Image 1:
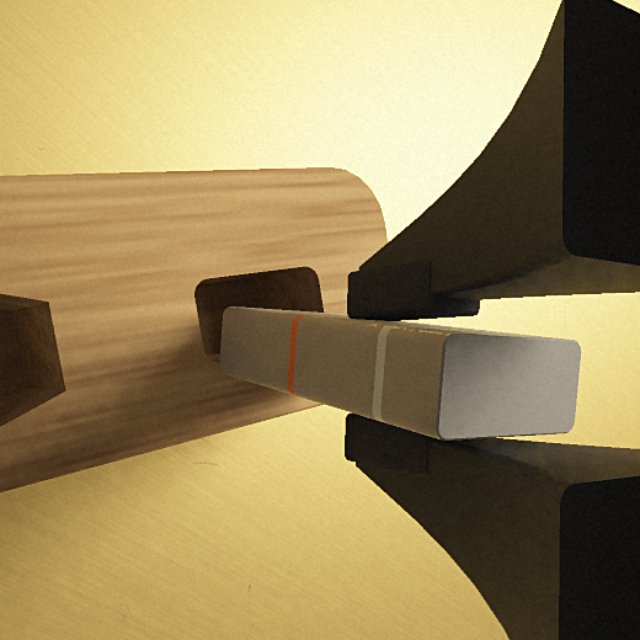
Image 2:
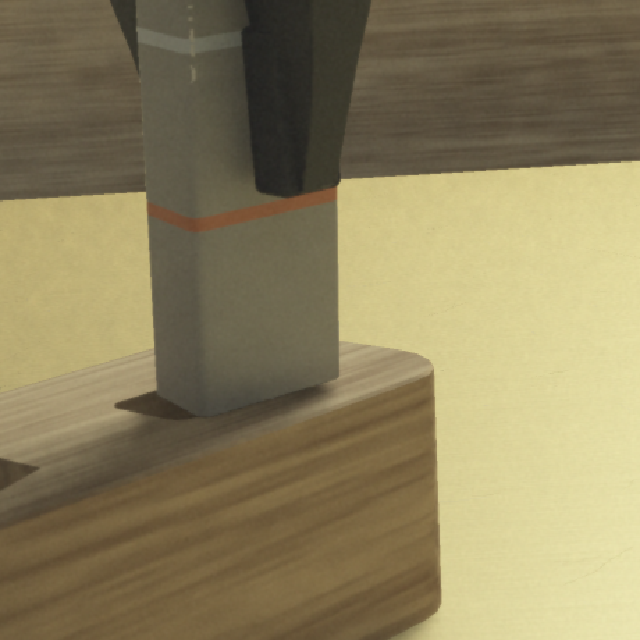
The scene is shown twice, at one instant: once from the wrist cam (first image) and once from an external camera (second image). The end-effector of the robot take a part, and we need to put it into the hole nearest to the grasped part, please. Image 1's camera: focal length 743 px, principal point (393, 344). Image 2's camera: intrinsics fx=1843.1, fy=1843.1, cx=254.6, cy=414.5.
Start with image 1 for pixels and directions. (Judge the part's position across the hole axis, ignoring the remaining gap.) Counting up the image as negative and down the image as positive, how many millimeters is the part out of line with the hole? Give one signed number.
+5 mm

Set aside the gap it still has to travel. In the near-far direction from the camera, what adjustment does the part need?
Move it nearer the camera.

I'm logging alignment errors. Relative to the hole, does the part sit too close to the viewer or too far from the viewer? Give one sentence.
It sits too far from the viewer.

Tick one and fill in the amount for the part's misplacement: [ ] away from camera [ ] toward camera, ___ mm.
Away from camera, 2 mm

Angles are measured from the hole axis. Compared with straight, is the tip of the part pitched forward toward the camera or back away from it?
The tip is pitched back away from the camera.

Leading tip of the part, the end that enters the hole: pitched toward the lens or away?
Away

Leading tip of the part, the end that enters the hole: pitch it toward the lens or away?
Toward the lens

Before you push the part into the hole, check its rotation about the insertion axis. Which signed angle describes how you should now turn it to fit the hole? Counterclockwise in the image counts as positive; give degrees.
+12°

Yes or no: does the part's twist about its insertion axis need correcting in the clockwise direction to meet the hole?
No

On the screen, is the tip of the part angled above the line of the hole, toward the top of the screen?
Yes

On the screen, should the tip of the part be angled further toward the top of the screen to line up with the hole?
No

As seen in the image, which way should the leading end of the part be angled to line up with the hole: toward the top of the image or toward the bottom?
bottom
